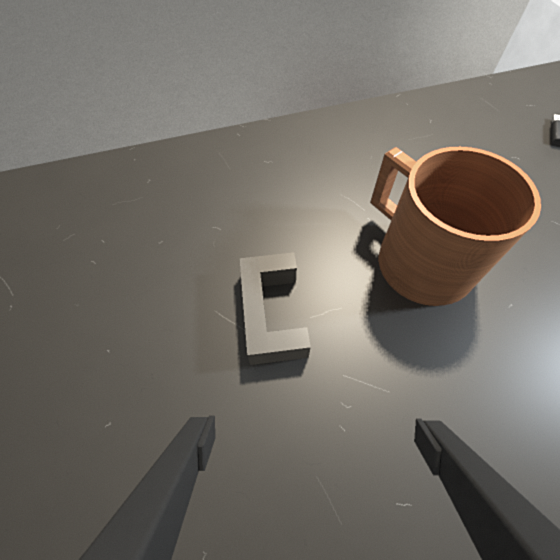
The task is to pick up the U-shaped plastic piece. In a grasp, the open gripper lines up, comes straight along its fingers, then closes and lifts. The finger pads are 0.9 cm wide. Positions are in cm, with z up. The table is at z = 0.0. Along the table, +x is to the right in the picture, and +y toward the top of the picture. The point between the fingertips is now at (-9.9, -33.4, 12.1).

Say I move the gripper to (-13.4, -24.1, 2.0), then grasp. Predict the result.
It's held firmly, and lifts cleanly.
